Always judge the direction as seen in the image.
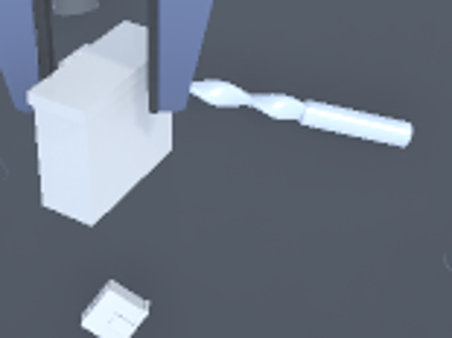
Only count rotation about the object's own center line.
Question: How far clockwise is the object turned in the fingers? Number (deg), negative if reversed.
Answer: 32
